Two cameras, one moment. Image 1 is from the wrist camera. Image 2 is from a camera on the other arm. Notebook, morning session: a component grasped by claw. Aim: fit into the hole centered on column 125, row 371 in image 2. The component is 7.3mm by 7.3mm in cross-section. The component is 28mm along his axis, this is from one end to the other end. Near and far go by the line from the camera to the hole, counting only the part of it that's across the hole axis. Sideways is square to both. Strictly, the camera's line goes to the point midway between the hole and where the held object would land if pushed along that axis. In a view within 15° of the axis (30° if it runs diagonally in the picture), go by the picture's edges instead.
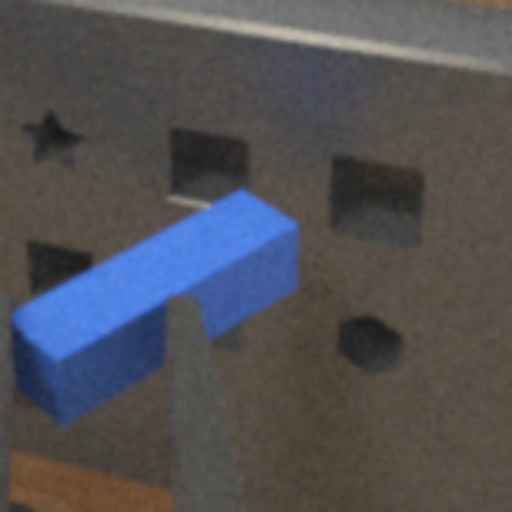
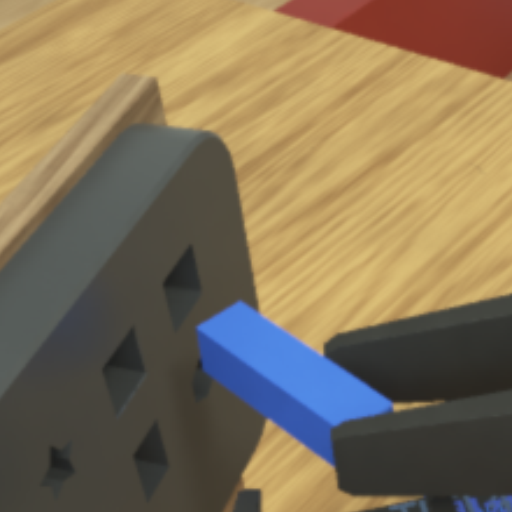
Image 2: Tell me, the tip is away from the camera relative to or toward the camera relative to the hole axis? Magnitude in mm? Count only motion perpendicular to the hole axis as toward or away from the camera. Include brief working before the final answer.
Image 2: tip at (220, 335), hole at (125, 371)
Image 1: tip at (270, 238), hole at (208, 170)
Let g be the gap along the axis, d the offset away from image 2's camera, and s the offset downward in image 2
s ≈ -6.8 mm
In image 2 it looks 10.9 mm out along the axis: 0.89 g + 0.46 d + 0.01 s = 10.9
In image 1 it looks 8.2 mm across the axis (right is positive): 0.95 d - 0.3 s = 8.2
Solving: g = 9.0 mm, d = 6.5 mm
So: Away, 6.5 mm
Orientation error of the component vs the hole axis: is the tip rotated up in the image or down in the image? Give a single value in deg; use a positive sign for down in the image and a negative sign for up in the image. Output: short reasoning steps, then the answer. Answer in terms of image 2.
Tip at (220, 335)
20 mm back along its center line: (326, 409)
If it were straight, that would be at (366, 361)
The difference has a component of 54.8 px down in the image
At about 8.22 px/mm, that's 54.8 / 8.22 = 6.7 mm
Its rear end leans asin(6.7 / 20) = 20° that way, so its tip points up in the image
So: -20
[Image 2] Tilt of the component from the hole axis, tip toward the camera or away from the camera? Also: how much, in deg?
Away, 19°
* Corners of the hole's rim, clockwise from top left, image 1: (168, 127), (248, 142), (248, 213), (170, 198)
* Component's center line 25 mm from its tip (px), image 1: (58, 357)
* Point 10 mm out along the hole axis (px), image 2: (197, 385)
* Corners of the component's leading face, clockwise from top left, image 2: (195, 326), (239, 300), (245, 342), (202, 369)
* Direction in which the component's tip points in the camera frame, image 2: [-0.69, -0.44, 0.57]
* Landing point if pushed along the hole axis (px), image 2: (158, 323)
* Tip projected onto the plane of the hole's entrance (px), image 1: (299, 188)
